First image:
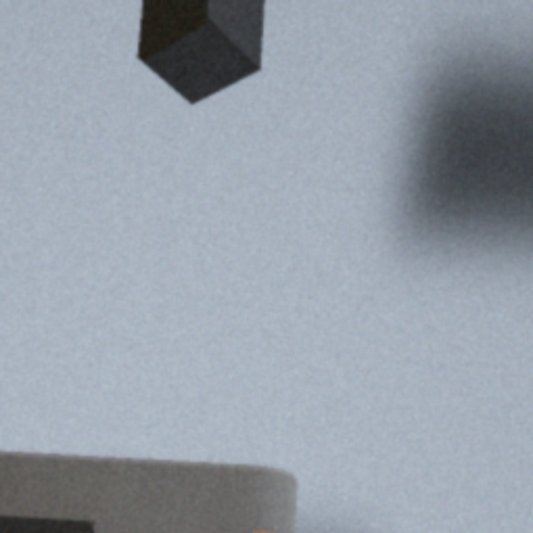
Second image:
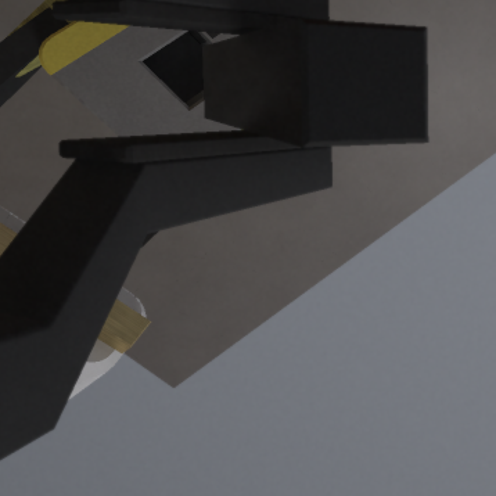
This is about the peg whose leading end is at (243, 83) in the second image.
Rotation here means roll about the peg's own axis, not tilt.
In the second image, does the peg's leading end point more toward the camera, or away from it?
Away
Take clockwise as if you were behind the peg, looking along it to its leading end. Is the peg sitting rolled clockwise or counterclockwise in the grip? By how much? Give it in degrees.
0 degrees
